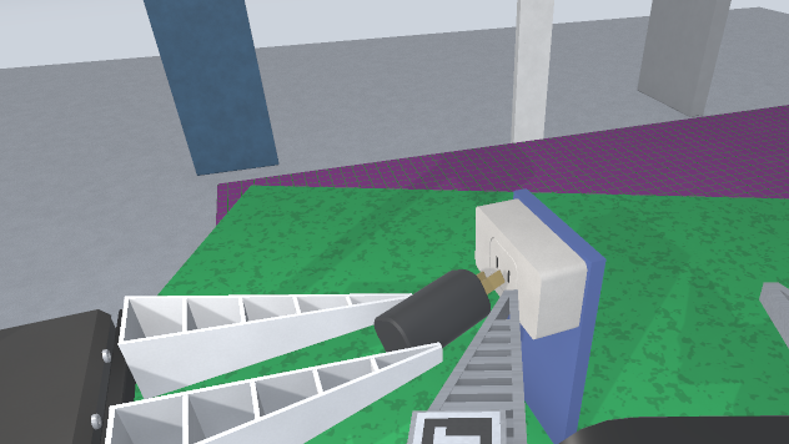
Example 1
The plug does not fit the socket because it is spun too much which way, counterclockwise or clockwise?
counterclockwise
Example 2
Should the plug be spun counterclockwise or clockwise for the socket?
Clockwise
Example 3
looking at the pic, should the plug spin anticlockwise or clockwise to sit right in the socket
clockwise
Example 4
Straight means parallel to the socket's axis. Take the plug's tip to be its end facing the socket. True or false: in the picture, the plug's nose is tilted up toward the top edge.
True
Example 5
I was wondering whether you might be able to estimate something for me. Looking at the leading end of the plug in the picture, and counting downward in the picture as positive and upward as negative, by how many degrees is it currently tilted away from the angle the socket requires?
-17°
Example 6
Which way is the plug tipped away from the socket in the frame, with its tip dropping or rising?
rising
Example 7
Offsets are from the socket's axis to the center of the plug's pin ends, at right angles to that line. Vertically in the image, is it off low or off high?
Low
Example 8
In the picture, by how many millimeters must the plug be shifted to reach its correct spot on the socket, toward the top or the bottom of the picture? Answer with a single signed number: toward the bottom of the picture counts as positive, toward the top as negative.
-2.2 mm
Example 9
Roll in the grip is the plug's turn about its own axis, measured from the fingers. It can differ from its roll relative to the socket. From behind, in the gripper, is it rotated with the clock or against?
against
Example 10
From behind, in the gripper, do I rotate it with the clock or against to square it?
with
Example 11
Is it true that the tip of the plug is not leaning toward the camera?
Yes
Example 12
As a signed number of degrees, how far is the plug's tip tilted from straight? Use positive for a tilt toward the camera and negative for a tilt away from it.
-15°
